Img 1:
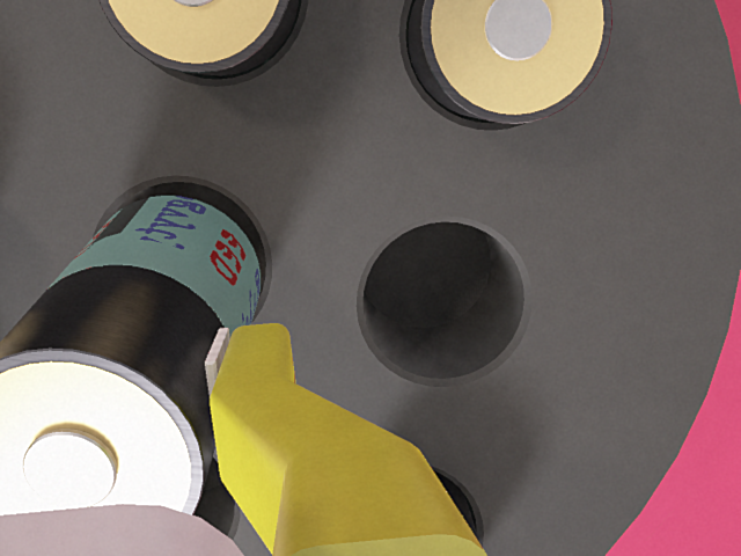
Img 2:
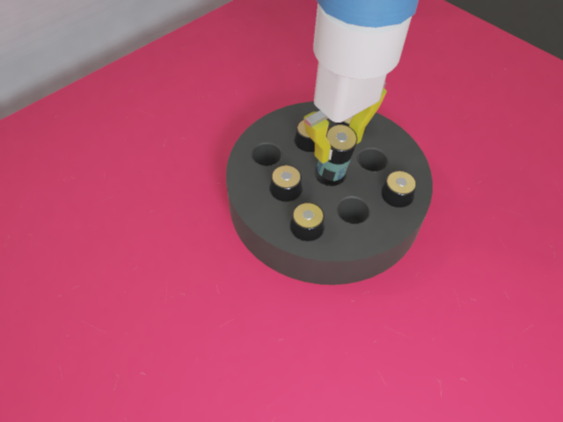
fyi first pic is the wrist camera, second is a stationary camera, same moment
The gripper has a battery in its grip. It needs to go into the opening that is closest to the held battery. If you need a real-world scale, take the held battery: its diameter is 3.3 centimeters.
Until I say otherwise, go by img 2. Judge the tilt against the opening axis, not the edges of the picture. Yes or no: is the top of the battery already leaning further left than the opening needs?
no

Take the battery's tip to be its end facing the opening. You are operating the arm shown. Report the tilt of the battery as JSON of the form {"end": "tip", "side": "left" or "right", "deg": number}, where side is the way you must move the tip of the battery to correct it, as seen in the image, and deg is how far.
{"end": "tip", "side": "right", "deg": 5}

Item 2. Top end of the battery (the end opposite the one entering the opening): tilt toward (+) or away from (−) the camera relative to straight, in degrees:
9°
